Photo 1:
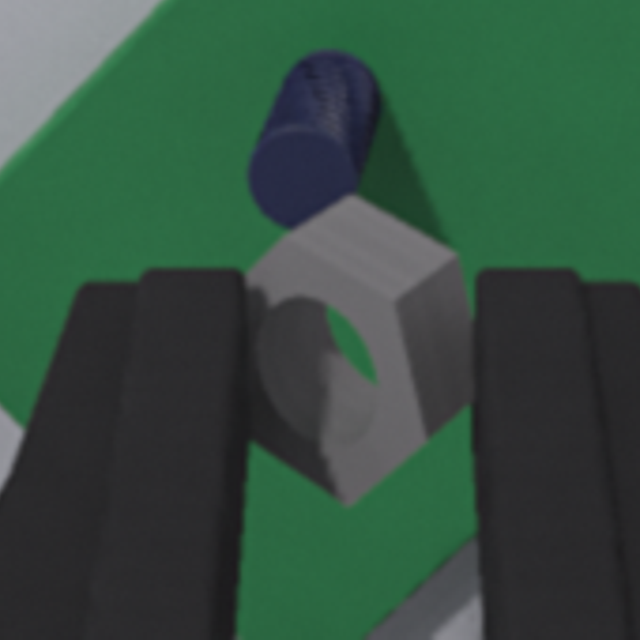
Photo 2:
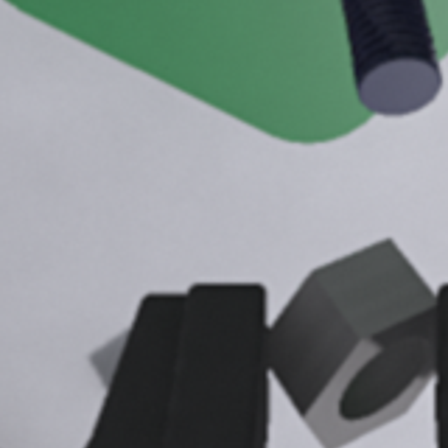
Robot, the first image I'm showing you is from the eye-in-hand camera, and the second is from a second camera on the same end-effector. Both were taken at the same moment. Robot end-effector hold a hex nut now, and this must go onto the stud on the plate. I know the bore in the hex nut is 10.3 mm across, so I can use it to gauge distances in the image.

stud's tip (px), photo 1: (301, 180)
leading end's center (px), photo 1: (384, 320)
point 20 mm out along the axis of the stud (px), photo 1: (257, 298)
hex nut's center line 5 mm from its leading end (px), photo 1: (345, 349)
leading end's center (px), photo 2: (334, 309)
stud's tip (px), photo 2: (400, 88)
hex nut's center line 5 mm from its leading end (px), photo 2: (363, 349)
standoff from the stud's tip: 25.0 mm
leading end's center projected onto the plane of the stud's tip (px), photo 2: (308, 108)
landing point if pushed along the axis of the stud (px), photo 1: (420, 168)
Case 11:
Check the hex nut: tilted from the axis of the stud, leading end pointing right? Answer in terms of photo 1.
yes
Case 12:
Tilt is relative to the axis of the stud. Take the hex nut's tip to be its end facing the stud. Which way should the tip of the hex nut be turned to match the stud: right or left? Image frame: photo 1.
Left
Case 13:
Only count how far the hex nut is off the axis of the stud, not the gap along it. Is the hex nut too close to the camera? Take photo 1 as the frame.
Yes.
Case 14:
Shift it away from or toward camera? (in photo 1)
Away
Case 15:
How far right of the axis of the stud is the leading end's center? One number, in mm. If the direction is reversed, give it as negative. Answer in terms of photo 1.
9.4
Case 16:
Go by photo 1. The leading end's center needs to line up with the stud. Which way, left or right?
left
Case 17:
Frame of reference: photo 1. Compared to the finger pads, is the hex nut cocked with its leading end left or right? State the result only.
right
